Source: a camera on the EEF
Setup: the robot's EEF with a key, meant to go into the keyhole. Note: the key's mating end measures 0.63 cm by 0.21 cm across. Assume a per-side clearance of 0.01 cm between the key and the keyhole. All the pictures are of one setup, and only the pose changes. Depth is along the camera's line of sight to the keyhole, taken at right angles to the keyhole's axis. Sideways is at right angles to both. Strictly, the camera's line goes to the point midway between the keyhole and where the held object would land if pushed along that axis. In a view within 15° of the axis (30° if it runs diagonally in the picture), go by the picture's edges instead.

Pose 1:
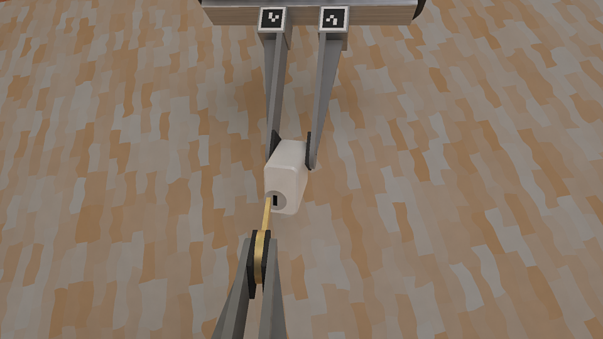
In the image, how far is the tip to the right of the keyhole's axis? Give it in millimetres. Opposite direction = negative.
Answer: -3.0
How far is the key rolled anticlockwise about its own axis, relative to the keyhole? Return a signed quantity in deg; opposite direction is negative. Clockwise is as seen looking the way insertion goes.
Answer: 0
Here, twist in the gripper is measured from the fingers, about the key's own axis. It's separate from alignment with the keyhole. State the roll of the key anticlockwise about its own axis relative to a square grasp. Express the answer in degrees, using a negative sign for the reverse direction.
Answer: 0
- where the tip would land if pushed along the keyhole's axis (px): (270, 195)

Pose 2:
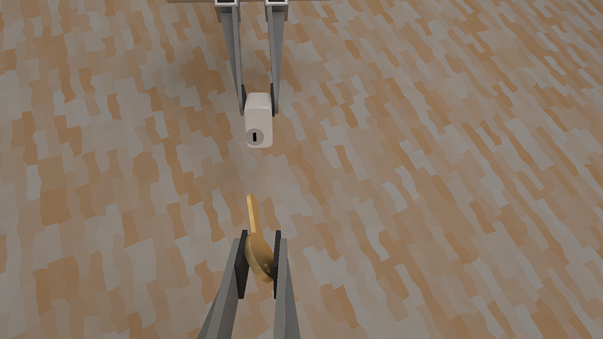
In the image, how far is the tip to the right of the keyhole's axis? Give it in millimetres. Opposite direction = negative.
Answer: 0.6
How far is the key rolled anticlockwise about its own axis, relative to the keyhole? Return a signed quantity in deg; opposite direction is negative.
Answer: 32
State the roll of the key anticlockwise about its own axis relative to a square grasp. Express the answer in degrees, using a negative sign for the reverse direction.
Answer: 31
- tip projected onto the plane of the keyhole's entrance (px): (255, 142)

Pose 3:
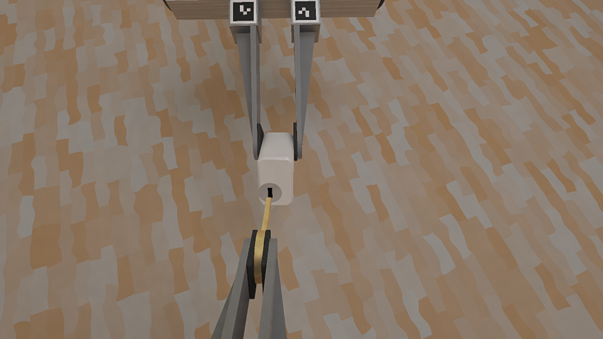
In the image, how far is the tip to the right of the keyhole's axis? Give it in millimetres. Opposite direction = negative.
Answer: 0.0
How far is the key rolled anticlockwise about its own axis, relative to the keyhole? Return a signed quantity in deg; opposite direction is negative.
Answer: 0
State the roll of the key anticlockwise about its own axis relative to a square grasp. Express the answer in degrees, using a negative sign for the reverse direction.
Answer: 0
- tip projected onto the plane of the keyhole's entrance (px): (270, 192)

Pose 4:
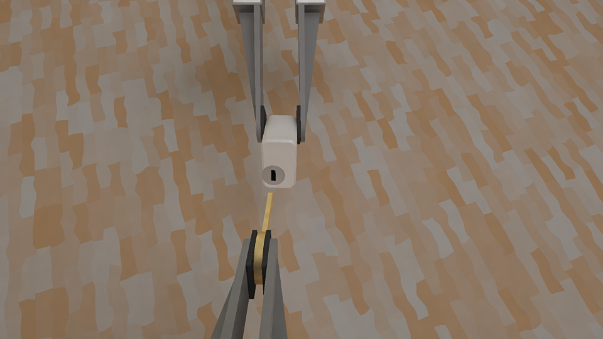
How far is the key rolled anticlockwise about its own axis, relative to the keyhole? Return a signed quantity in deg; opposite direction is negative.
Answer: 1
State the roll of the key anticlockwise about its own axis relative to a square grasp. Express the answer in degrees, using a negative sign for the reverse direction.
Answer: 0
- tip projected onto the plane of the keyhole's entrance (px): (272, 181)

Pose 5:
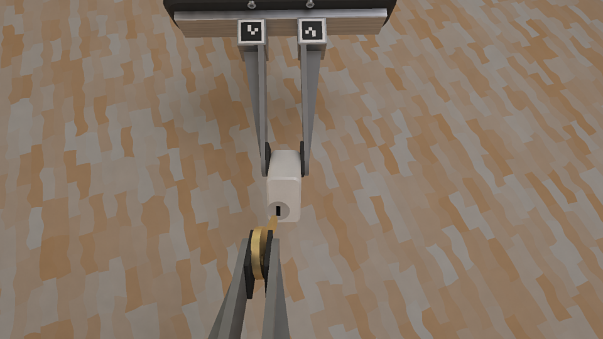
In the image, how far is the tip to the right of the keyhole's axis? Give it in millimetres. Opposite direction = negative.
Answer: -1.1
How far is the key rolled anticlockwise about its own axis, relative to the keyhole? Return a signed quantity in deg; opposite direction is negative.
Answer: 7
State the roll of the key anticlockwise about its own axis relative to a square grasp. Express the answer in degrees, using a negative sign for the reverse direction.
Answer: 6
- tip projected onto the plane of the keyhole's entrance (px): (276, 212)

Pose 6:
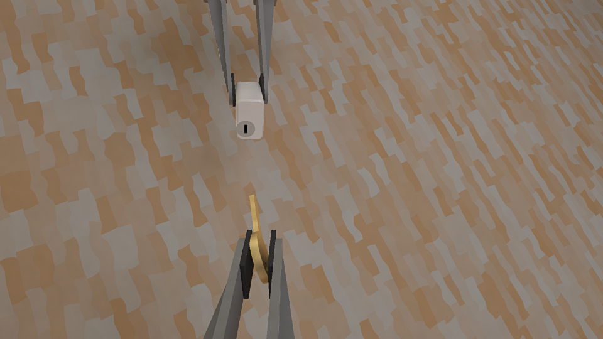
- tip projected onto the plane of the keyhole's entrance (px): (245, 131)
